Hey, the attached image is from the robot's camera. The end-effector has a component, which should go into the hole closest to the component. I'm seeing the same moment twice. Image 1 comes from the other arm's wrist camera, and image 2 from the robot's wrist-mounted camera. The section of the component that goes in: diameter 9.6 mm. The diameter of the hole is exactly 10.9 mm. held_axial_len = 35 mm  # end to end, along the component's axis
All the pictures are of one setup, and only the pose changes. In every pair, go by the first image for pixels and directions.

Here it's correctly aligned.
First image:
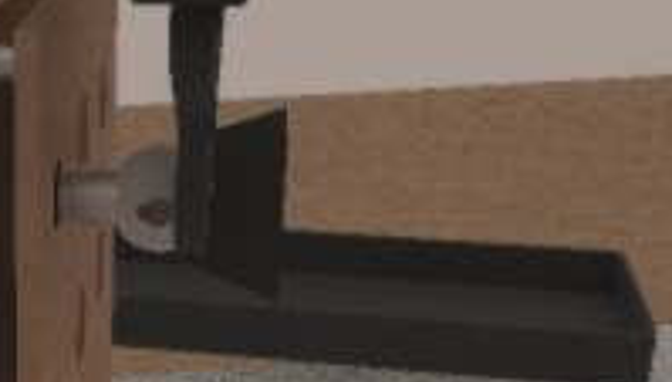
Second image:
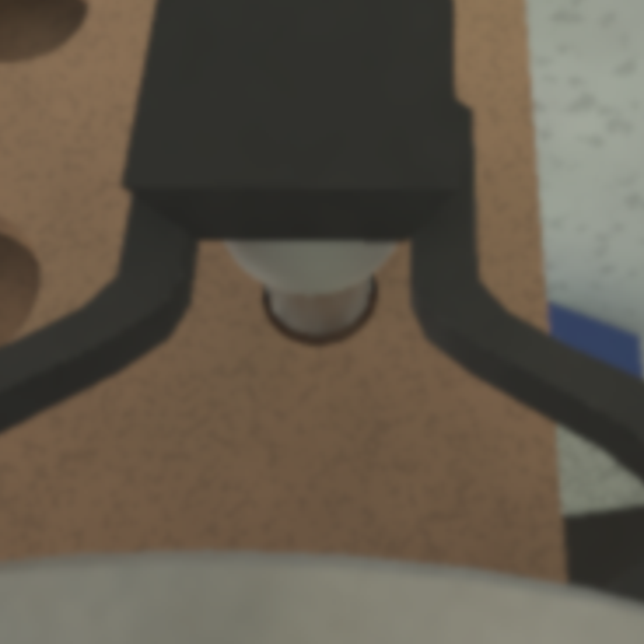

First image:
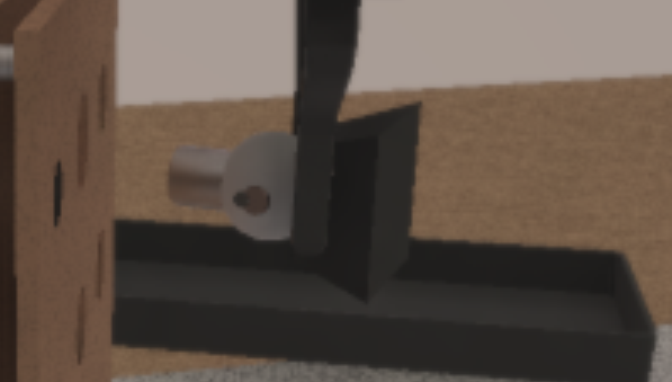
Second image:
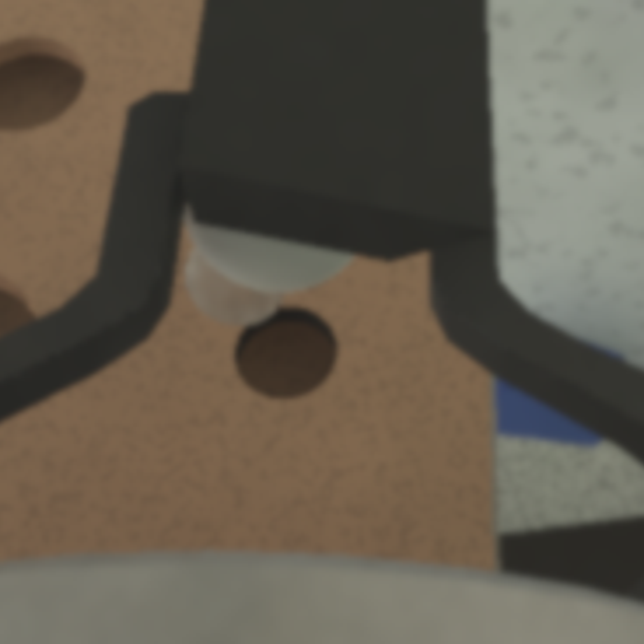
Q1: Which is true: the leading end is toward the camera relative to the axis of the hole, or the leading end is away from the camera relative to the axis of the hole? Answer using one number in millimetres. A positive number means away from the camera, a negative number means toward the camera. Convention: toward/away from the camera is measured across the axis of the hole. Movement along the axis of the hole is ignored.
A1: 2.6

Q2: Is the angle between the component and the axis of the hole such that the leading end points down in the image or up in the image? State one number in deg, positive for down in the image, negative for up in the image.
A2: -5

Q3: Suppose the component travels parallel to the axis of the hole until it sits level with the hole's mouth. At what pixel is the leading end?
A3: (60, 171)

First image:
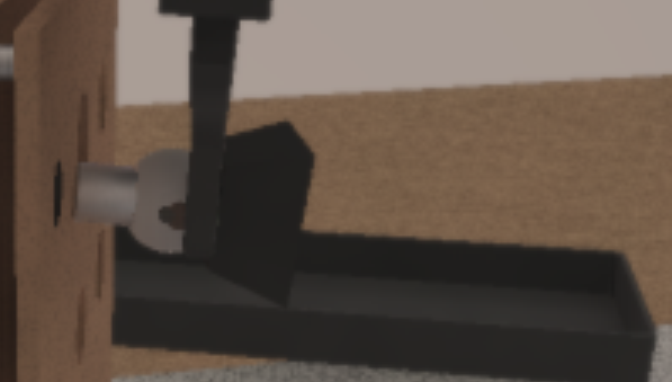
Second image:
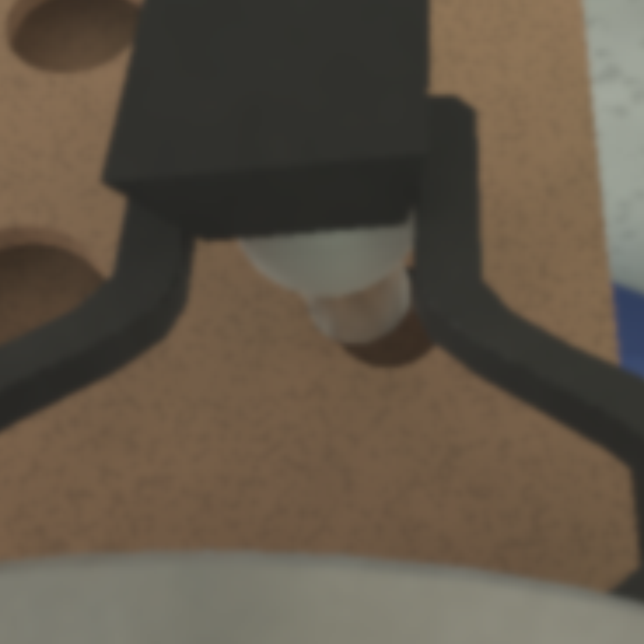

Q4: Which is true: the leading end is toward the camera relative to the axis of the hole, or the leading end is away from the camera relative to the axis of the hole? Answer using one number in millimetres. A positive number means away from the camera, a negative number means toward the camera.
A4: 2.5

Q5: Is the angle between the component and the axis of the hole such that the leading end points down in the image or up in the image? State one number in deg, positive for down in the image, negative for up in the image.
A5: -4

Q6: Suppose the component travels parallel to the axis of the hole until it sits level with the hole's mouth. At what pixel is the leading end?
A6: (59, 190)

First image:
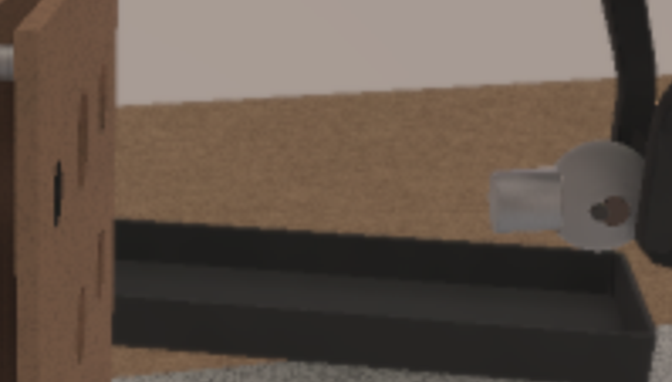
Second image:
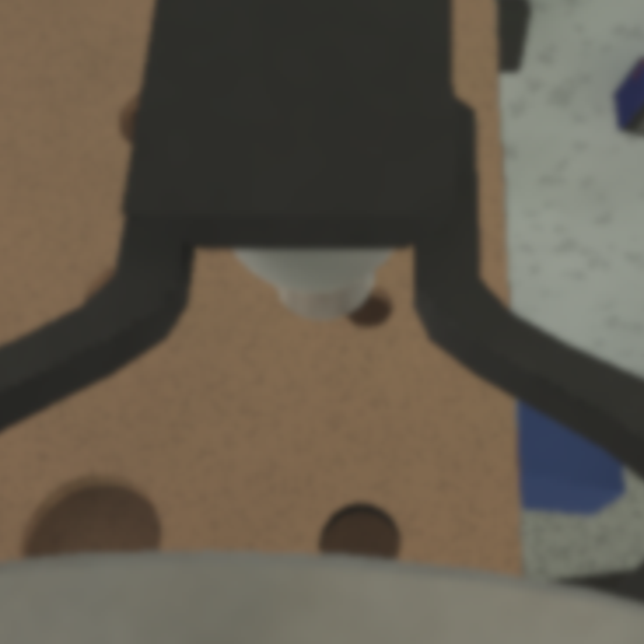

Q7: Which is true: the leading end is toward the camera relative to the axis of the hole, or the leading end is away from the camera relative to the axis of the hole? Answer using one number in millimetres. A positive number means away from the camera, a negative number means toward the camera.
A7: 1.9

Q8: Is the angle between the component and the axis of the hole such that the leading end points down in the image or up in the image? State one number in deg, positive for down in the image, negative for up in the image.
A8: 6

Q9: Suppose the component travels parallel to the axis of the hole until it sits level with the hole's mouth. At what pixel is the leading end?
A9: (59, 187)
